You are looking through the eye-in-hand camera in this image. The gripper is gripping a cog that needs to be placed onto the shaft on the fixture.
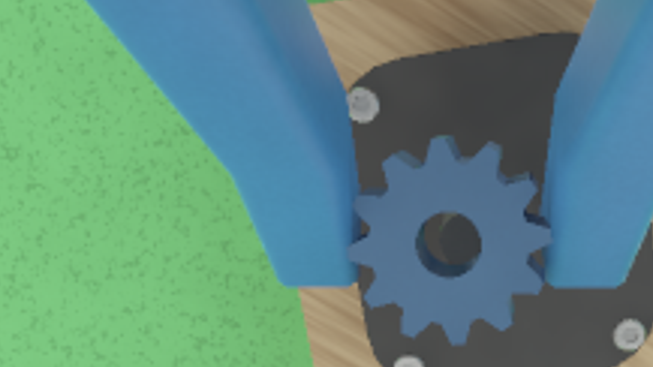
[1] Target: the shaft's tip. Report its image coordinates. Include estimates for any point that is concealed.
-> (467, 240)
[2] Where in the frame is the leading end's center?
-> (454, 234)
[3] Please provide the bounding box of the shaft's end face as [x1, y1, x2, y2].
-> [439, 212, 495, 268]
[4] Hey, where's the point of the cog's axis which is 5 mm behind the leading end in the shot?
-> (451, 240)
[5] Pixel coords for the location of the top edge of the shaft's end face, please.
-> (467, 212)
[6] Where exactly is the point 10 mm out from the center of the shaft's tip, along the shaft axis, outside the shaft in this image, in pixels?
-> (469, 247)
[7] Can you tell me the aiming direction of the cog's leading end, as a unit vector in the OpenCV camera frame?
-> [0.08, -0.31, 0.95]
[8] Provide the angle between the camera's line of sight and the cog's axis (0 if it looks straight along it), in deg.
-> 9
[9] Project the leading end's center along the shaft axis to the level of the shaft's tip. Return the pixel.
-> (454, 231)
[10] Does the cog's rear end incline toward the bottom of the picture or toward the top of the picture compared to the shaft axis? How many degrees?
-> 4° down
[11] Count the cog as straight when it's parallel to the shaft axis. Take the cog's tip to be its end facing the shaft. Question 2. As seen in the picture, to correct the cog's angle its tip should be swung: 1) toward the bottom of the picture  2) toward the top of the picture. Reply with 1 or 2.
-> 1
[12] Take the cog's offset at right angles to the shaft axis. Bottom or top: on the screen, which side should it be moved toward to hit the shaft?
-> bottom
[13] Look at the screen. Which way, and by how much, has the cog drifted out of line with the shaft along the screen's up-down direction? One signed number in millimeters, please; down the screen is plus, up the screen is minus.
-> -1.1 mm
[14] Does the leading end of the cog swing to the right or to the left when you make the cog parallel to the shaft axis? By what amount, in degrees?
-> 5° left
